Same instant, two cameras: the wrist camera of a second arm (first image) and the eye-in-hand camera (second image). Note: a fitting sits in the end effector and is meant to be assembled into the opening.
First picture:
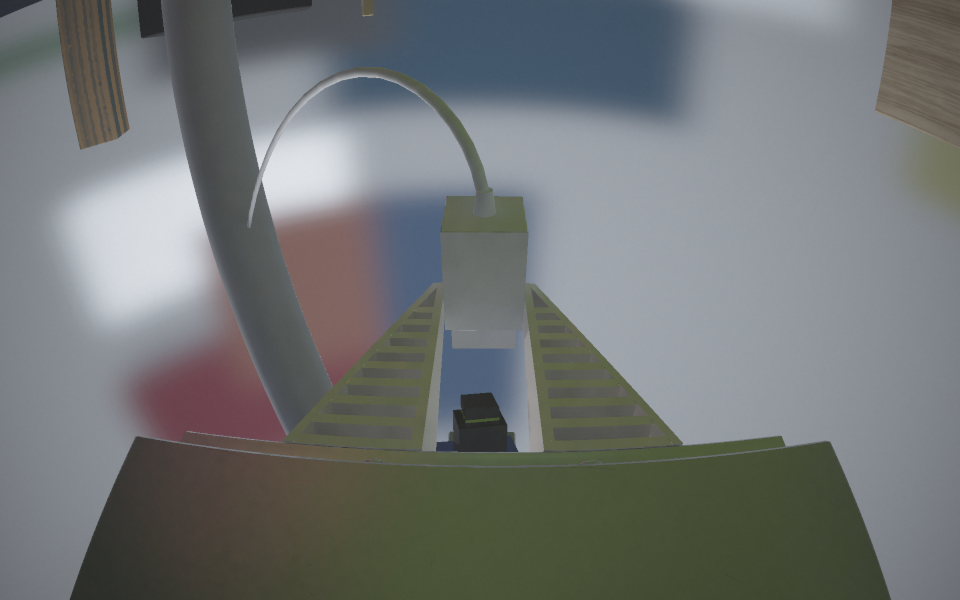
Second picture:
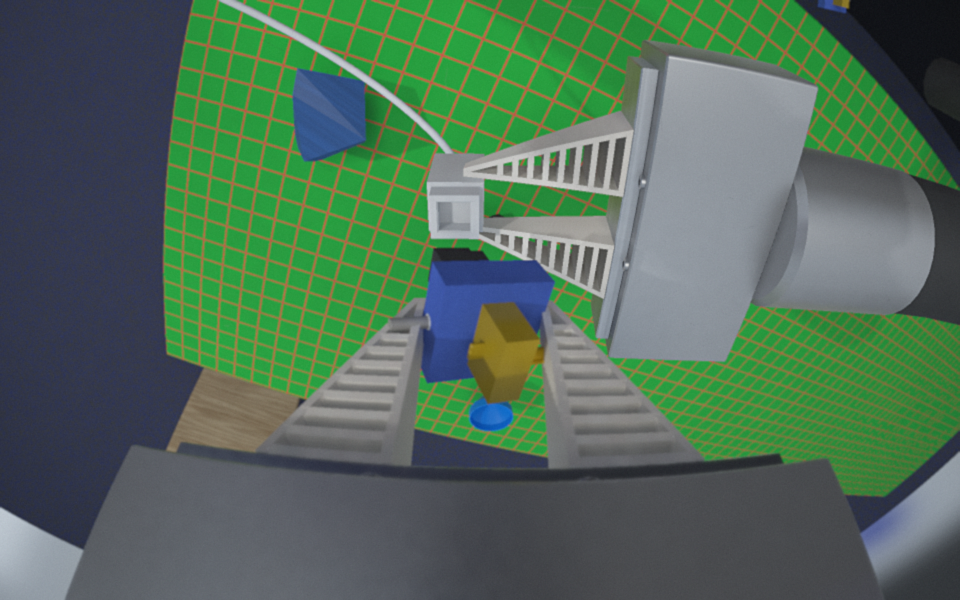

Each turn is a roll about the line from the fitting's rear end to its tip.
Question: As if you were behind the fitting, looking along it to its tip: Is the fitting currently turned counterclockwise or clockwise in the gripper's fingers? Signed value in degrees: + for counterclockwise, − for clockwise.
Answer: -12
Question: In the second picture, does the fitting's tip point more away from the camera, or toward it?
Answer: away
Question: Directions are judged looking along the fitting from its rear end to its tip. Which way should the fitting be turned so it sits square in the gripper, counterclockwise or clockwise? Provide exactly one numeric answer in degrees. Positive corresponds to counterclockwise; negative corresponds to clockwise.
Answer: +12
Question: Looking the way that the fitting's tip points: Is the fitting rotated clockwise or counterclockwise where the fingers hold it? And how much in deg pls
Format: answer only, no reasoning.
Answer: 12° clockwise
